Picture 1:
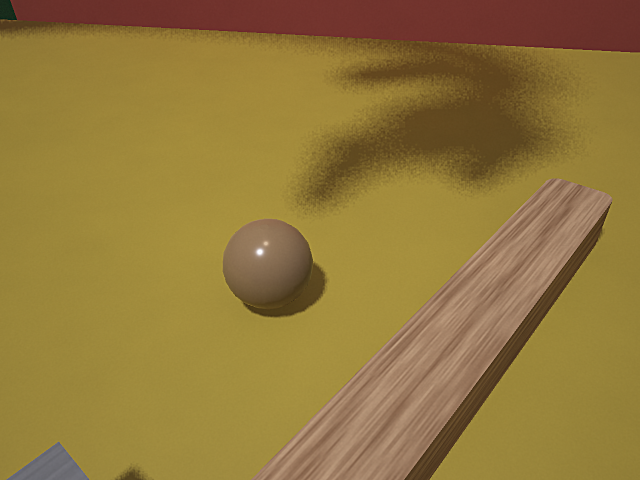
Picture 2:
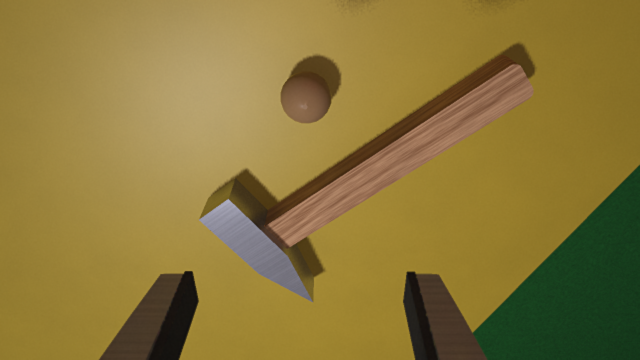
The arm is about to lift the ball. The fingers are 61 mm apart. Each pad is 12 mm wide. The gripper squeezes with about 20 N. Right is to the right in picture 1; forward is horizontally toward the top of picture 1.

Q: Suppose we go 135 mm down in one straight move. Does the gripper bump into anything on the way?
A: No
